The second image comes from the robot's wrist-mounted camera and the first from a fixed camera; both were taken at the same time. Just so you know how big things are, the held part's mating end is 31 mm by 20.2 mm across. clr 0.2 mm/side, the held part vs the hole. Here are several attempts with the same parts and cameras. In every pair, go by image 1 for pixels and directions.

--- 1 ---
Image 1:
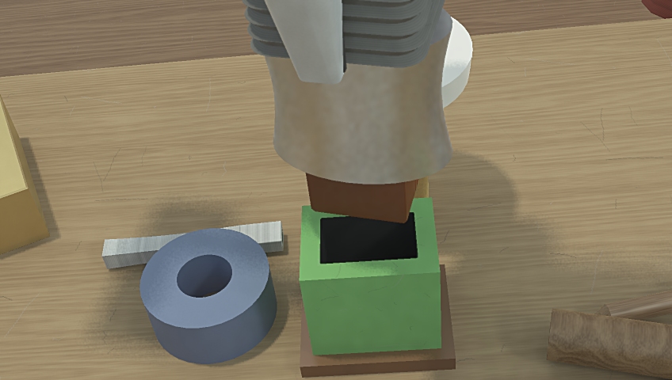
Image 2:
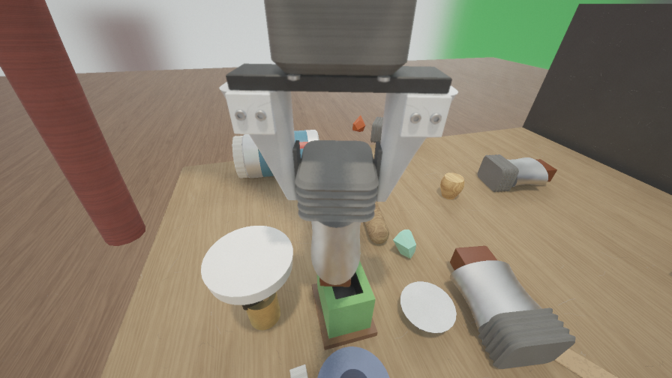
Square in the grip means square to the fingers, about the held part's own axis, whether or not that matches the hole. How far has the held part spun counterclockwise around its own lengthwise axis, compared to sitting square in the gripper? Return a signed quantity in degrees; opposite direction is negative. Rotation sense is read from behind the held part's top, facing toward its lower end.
0.0
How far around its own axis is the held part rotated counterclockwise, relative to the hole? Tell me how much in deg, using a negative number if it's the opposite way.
-15.3
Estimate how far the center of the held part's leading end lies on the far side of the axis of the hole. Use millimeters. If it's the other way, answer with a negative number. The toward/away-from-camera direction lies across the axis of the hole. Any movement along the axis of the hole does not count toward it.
+6.4
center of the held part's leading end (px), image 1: (366, 196)
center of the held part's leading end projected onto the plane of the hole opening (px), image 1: (368, 223)

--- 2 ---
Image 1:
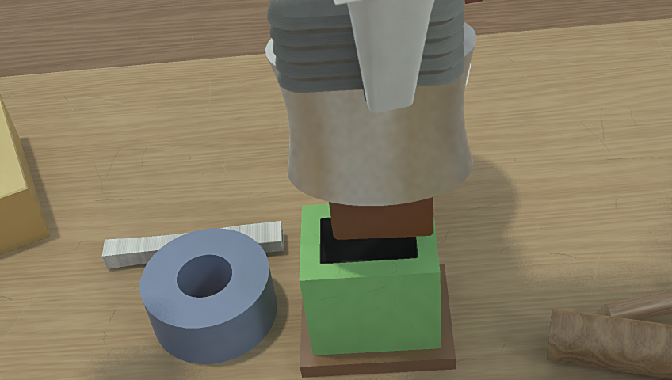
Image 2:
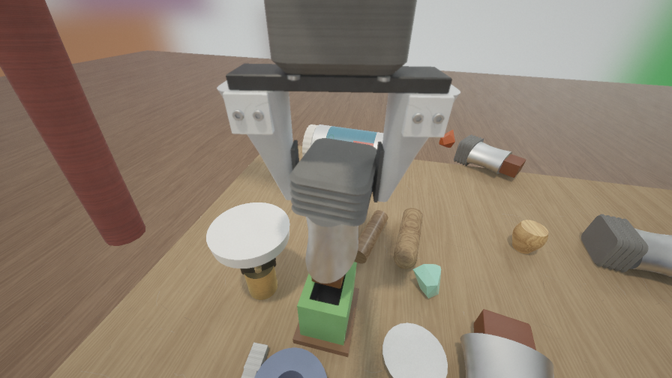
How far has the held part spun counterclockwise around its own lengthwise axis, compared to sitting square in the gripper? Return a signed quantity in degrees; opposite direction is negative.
-13.5
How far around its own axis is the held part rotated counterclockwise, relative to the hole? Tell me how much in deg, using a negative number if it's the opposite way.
-1.7
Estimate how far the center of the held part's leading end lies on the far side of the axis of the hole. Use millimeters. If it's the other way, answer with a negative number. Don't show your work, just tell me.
-0.4
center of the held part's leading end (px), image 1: (383, 215)
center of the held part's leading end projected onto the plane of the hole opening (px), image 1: (385, 236)

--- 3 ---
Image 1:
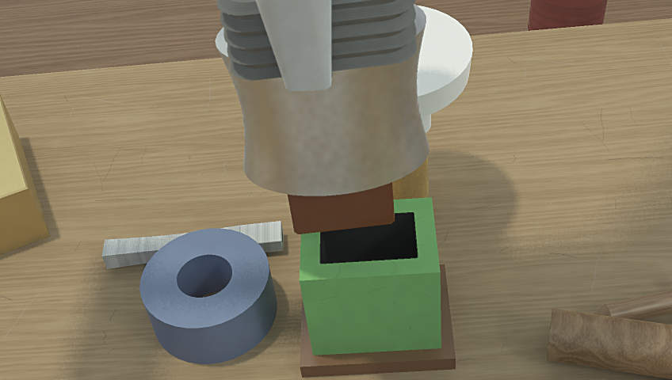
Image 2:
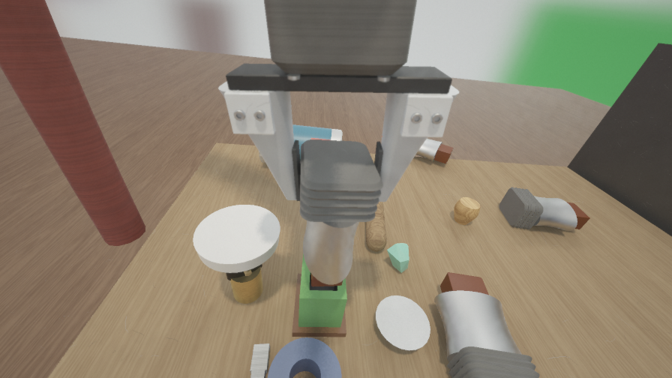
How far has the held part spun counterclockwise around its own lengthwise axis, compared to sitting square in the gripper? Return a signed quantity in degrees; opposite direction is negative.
+7.0
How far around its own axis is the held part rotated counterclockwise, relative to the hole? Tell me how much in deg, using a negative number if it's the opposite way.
+4.1
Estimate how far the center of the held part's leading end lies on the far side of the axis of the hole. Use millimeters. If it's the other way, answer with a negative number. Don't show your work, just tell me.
+0.5
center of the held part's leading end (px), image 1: (342, 207)
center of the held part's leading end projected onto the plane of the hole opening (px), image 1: (346, 238)

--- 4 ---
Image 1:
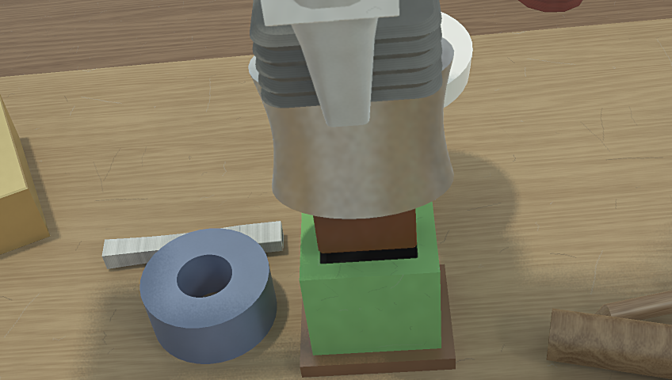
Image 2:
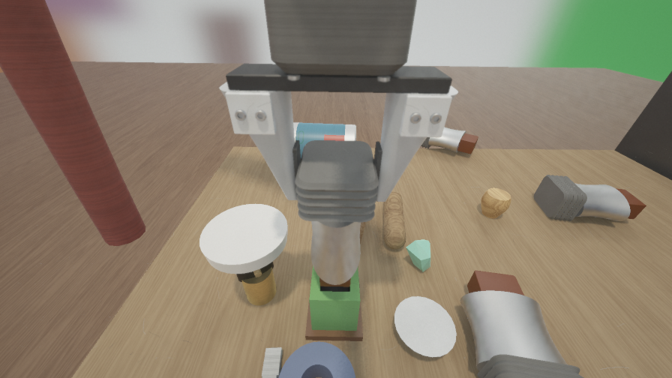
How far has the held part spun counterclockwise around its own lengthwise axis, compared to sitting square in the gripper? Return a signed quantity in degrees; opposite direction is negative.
0.0
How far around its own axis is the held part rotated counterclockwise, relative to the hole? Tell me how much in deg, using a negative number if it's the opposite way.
0.0
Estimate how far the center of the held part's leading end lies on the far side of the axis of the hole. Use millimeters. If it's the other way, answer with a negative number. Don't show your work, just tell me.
0.0
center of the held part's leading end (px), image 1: (367, 228)
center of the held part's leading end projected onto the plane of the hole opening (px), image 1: (367, 237)

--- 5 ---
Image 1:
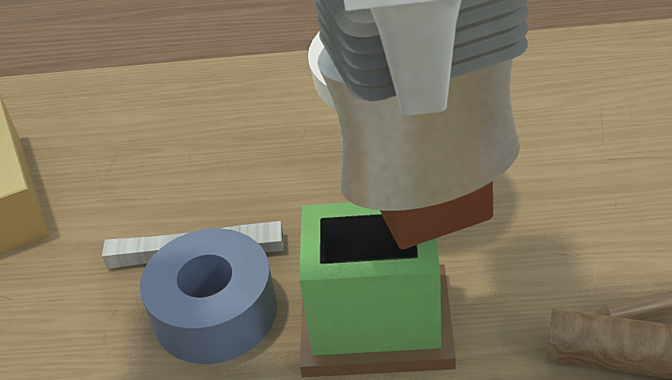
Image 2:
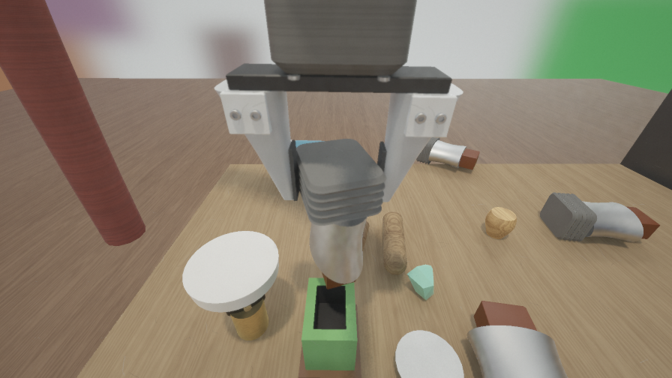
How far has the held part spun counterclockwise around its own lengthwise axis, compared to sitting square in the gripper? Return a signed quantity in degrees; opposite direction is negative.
+18.1
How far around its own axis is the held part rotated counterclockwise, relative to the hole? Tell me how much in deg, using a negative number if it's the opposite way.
+18.1
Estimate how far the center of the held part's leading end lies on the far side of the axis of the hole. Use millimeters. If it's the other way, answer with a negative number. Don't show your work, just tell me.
-2.3
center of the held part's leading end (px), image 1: (434, 213)
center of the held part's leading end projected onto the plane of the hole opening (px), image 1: (435, 239)
